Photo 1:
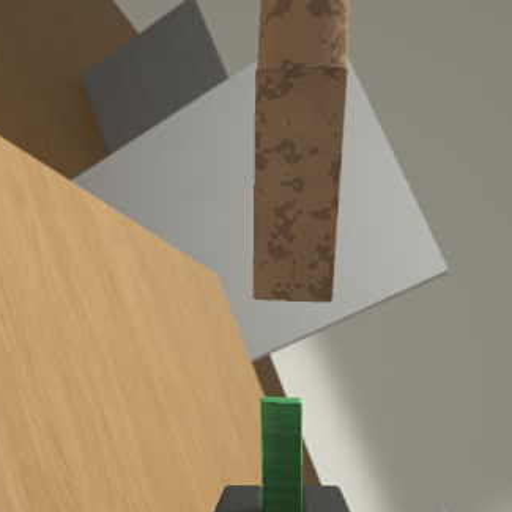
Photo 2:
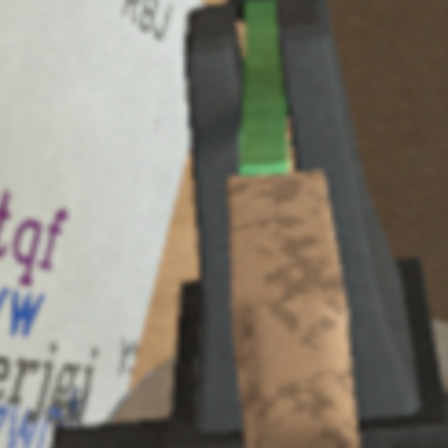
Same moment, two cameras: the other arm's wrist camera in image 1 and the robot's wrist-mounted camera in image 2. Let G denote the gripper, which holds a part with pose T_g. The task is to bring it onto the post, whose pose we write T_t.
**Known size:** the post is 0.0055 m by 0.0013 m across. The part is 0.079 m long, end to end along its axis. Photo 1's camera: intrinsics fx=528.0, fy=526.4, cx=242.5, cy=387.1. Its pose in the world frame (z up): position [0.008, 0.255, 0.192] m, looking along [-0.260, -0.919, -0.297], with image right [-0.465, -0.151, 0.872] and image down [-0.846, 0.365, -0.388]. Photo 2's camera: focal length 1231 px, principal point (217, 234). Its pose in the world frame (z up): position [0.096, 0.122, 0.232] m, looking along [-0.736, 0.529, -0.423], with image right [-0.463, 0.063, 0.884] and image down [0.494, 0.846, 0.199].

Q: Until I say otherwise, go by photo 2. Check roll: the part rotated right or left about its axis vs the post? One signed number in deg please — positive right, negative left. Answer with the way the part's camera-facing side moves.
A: 0

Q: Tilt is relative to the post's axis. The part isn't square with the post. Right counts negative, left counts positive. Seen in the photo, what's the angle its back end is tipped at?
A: -2°

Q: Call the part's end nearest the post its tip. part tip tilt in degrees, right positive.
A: -2

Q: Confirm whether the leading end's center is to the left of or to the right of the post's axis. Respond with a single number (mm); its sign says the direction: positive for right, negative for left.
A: 1.3

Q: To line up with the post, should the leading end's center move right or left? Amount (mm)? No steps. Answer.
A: Left, 1.3 mm

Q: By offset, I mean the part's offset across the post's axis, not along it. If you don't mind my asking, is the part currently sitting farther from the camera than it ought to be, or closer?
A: closer

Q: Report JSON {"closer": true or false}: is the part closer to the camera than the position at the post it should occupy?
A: {"closer": true}
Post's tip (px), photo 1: (281, 398)
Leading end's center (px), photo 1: (293, 297)
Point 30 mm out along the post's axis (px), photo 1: (278, 146)
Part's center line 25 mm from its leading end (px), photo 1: (302, 73)
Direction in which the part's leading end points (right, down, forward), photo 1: [0.00, 0.93, 0.37]
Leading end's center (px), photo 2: (276, 196)
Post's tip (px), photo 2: (264, 171)
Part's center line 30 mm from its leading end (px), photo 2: (294, 376)
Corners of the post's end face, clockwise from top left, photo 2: (239, 167), (288, 165), (288, 175), (240, 177)
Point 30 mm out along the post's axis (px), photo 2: (265, 327)
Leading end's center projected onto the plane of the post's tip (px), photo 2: (275, 140)
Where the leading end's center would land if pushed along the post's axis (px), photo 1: (293, 387)
